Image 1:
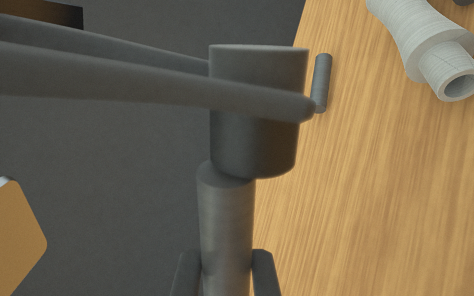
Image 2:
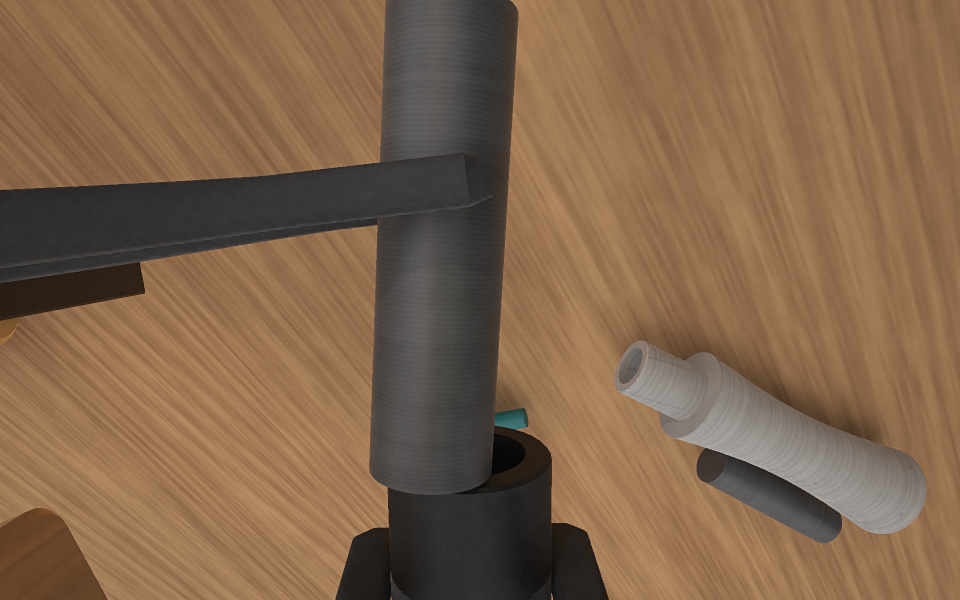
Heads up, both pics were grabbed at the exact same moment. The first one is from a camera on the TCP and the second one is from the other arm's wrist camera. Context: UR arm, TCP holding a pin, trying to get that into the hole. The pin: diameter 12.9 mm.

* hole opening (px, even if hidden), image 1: (252, 159)
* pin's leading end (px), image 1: (226, 170)
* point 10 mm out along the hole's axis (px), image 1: (250, 196)
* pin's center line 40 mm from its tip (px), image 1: (226, 291)
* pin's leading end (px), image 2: (431, 466)
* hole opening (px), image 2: (469, 451)
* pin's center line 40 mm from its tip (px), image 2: (449, 76)
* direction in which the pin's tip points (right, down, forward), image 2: [-0.05, 0.99, 0.10]
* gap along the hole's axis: 0.9 mm
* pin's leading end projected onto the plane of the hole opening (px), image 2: (431, 474)
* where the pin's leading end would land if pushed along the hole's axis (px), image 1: (226, 167)
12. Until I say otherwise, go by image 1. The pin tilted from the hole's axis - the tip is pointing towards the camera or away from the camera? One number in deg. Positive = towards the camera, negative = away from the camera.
4
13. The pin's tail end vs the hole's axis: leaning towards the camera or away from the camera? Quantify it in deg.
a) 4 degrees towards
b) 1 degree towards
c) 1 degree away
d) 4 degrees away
d
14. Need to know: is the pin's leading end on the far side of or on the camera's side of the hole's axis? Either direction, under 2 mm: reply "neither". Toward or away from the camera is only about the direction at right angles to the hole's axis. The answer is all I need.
camera's side
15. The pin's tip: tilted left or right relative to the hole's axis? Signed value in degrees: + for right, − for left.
-1
